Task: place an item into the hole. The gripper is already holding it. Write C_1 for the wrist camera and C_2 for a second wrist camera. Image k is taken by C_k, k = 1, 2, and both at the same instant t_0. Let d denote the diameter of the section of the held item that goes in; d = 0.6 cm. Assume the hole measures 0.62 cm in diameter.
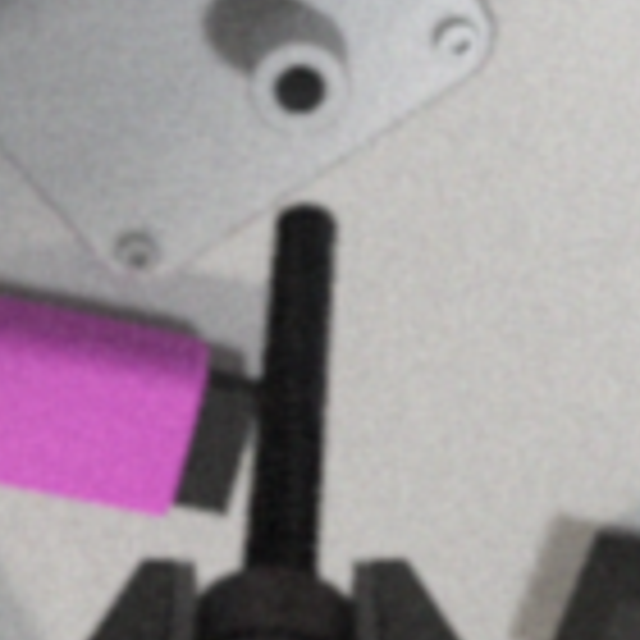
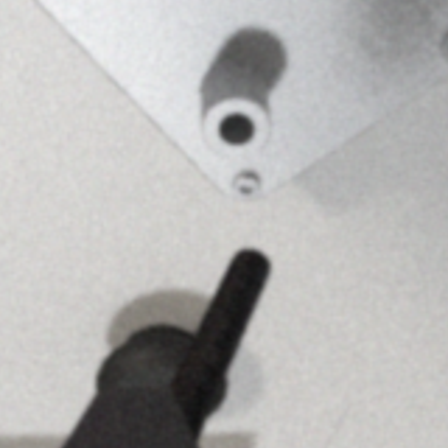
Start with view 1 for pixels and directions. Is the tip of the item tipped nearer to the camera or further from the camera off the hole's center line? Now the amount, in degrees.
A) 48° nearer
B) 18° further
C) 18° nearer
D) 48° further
C
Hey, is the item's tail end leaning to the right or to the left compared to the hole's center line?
left
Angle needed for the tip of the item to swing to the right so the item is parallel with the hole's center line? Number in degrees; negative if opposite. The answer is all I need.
-5
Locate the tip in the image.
[306, 222]
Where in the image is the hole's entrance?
[299, 89]
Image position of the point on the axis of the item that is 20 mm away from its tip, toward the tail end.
[292, 397]
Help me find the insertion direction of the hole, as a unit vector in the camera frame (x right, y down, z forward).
[0.00, -0.40, 0.92]
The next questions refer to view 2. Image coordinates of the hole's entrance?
[236, 129]
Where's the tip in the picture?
[252, 264]
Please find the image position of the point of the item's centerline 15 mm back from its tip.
[221, 331]
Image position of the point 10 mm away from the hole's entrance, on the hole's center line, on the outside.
[239, 164]
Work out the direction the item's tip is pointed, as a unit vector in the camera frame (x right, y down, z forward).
[0.24, -0.67, 0.70]
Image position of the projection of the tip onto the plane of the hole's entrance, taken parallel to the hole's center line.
[240, 129]
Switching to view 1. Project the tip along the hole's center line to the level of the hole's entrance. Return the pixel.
[300, 85]
